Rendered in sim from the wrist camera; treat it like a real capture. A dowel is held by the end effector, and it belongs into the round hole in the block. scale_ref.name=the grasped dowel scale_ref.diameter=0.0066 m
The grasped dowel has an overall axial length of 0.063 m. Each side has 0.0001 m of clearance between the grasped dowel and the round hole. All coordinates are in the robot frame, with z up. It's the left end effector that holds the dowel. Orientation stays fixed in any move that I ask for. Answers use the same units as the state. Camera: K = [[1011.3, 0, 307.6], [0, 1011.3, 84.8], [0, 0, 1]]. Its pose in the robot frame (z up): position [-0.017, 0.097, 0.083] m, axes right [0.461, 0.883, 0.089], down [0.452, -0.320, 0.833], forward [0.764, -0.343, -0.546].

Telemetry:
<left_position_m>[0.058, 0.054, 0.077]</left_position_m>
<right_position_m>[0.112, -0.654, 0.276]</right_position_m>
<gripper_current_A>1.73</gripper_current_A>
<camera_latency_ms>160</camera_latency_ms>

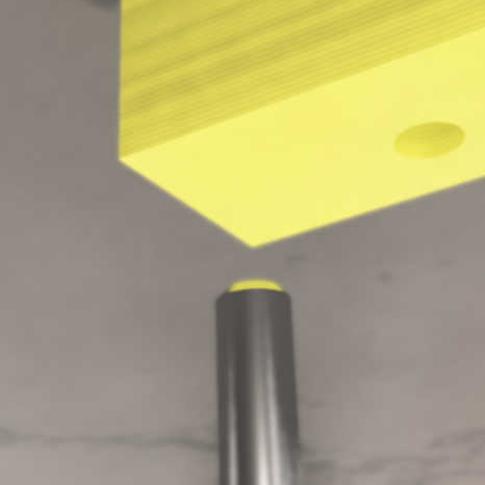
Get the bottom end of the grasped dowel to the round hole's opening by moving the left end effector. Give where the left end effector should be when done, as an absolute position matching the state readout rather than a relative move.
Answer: [0.066, 0.070, 0.064]
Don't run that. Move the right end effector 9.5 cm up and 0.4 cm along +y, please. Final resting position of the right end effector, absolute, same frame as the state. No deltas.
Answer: [0.112, -0.650, 0.371]
